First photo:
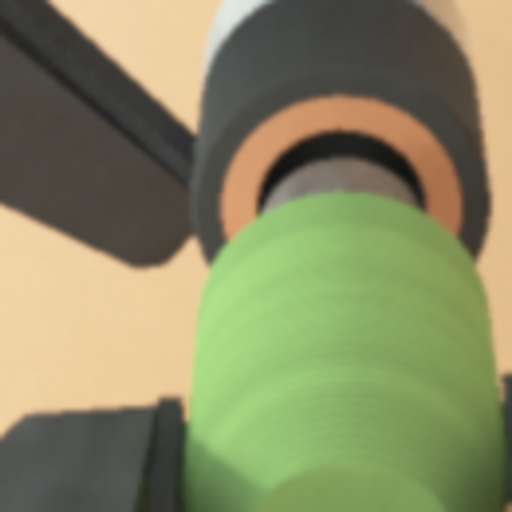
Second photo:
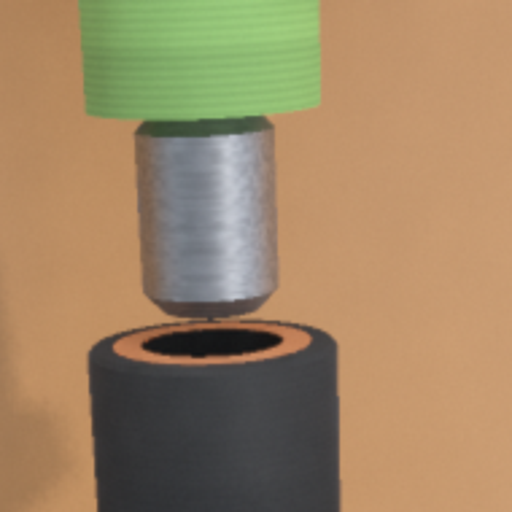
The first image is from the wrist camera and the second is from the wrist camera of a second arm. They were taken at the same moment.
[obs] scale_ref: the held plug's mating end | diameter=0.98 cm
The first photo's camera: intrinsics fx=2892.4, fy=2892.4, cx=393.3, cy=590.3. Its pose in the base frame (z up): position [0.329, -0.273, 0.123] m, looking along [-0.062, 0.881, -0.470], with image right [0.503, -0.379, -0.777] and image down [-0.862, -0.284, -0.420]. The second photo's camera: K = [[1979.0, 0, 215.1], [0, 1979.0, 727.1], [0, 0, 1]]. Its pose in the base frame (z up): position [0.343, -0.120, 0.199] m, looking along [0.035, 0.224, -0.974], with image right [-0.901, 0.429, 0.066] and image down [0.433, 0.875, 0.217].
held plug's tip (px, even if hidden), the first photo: [342, 227]
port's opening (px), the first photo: [341, 209]
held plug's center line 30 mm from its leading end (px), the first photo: [346, 465]
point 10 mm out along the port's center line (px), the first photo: [342, 279]
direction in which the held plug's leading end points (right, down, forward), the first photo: [-0.02, -0.51, 0.86]
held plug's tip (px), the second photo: [211, 309]
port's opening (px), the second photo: [212, 343]
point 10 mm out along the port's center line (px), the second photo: [206, 201]
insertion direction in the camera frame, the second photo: [0.04, 0.92, 0.38]
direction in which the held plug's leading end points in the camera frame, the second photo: [0.04, 0.92, 0.38]
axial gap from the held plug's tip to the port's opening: 2.4 mm
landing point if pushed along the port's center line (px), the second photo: [213, 342]
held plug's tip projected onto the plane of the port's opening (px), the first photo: [341, 210]

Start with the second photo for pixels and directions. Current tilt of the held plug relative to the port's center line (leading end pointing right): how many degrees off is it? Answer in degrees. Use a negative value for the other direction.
0

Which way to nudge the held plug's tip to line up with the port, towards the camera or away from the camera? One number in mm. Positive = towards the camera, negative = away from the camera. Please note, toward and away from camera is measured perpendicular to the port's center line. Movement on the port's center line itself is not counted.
0.1

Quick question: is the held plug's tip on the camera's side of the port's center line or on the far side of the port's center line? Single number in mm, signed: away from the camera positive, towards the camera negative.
0.1
